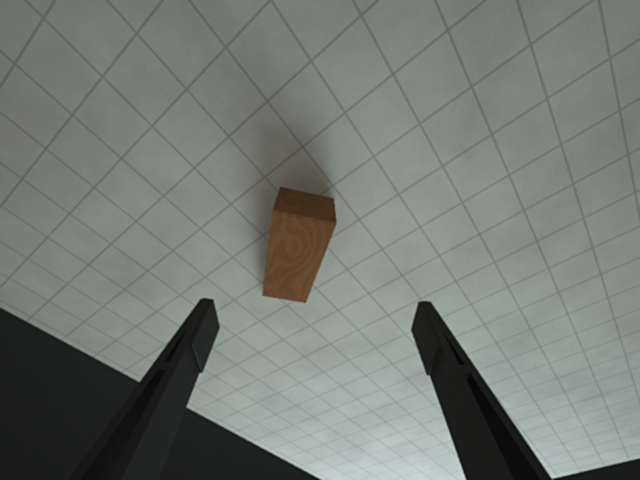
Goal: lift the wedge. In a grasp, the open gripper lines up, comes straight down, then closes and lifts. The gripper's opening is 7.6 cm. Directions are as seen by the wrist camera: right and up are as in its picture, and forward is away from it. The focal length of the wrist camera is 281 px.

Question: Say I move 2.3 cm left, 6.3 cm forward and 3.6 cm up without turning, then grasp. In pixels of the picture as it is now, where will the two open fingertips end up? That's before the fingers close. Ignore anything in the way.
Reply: (216, 227) and (341, 229)

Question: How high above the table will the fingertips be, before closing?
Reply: 2.1 cm

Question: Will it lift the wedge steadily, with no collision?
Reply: Yes.

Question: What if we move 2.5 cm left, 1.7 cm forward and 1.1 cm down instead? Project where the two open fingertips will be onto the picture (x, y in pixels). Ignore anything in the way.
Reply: (175, 328) and (345, 330)

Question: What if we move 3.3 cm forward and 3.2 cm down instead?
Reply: (241, 359) and (392, 360)

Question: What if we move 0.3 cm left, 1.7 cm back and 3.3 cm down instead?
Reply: (188, 429) and (421, 431)

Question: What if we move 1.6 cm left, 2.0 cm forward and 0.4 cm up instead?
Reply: (198, 292) and (365, 294)

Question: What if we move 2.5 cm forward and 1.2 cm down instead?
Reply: (236, 325) and (396, 327)

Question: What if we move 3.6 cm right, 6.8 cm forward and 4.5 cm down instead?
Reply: (313, 357) and (434, 358)

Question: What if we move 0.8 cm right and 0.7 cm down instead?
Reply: (238, 330) and (435, 332)

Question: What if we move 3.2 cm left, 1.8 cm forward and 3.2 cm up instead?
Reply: (160, 230) and (330, 233)
